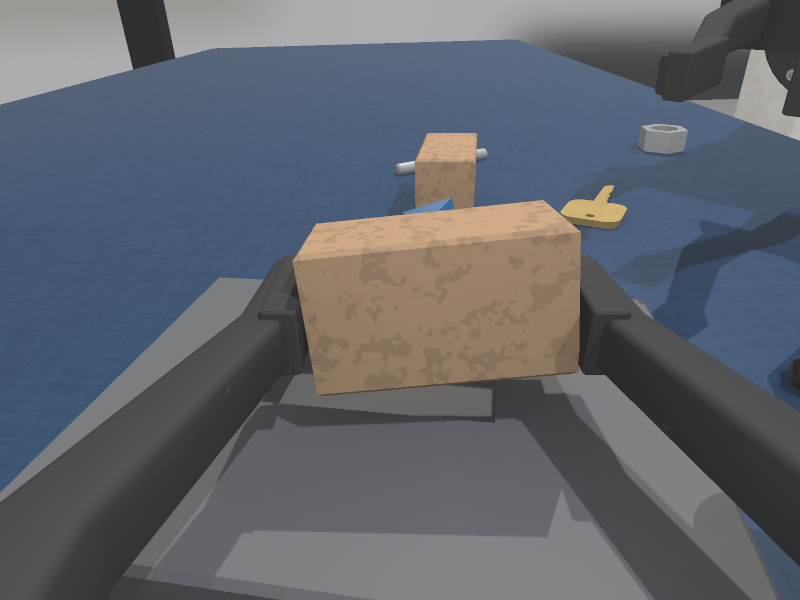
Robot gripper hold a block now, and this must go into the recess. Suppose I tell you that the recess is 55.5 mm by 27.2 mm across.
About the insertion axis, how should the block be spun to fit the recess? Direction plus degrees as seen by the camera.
CW 9.7°
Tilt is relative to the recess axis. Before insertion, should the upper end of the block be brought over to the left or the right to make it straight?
right
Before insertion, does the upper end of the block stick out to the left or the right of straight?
left
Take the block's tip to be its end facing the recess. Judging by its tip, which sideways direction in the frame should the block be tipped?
Left
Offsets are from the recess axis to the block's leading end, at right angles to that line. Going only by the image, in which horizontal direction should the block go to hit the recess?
Leftward
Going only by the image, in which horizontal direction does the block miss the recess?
Rightward
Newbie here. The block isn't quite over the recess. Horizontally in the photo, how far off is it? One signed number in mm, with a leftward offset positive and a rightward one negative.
-14 mm
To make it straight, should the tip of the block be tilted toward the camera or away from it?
The tip should be tilted 7.1° away from the camera.
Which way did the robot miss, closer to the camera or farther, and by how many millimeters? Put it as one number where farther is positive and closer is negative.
-8 mm
